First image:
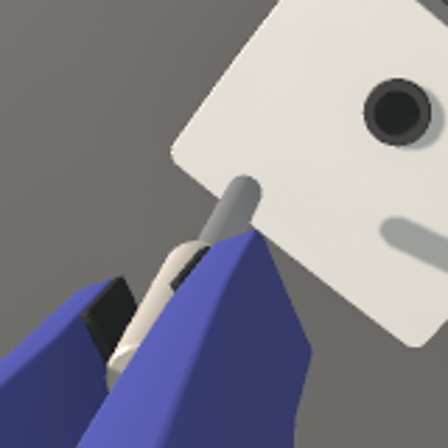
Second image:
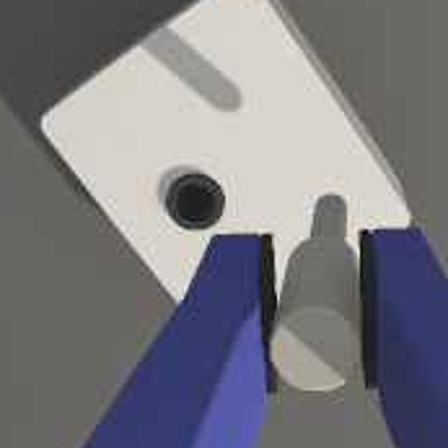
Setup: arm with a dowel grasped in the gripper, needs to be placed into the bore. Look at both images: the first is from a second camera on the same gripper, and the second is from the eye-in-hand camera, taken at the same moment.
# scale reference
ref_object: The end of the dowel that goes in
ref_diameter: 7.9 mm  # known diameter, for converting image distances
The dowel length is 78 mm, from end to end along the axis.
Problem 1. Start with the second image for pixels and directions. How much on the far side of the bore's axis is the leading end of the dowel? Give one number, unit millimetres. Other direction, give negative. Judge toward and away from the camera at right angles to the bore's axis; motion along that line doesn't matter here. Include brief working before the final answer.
The second image: tip at [331, 208], bore at [195, 203]
The first image: tip at [245, 190], bore at [396, 113]
Let g be the gap along the axis, d the offset away from the second image's camera, and s the offset to the right in the second image
s ≈ 33.6 mm
In the second image it looks -9.1 mm out along the axis: 0.37 g + 0.91 d - 0.19 s = -9.1
In the first image it looks 30.5 mm out along the axis: 0.25 g - 0.76 d + 0.6 s = 30.5
Solving: g = 14.4 mm, d = -8.9 mm
Answer: -8.9
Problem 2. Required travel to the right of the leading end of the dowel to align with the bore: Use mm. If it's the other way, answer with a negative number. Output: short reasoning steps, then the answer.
Tip at [331, 208], bore at [195, 203]
Gap along the axis ≈ 14.3 mm
Pushed straight in, it lands at [329, 187]
Its miss has a component of 131.7 px to the right
Scale that way ≈ 3.92 px/mm
Offset = 131.7 / 3.92 = 33.6 mm
Answer: -33.6
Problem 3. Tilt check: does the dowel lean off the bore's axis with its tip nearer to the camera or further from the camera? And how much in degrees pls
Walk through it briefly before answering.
If it were straight, the dowel would be seen about 21° from end-on
It's seen about 16° from end-on
Its rear end leans 21 - 16 = 5° nearer to the camera, so its tip points further from the camera
Answer: 5° further
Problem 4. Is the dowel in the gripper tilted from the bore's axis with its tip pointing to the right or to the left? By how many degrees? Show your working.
Tip at [331, 208]
50 mm back along its center line: [322, 284]
If it were straight, that would be at [339, 306]
The difference has a component of 20.0 px to the left
At about 5.39 px/mm, that's 20.0 / 5.39 = 3.7 mm
Its rear end leans asin(3.7 / 50) = 4° that way, so its tip points to the right
Answer: 4° right
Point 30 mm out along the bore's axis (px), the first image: [377, 147]
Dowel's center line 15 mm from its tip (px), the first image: [231, 217]
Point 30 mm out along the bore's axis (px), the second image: [179, 251]
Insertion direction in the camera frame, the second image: [-0.02, -0.45, 0.89]
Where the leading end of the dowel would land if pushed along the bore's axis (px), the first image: [262, 172]
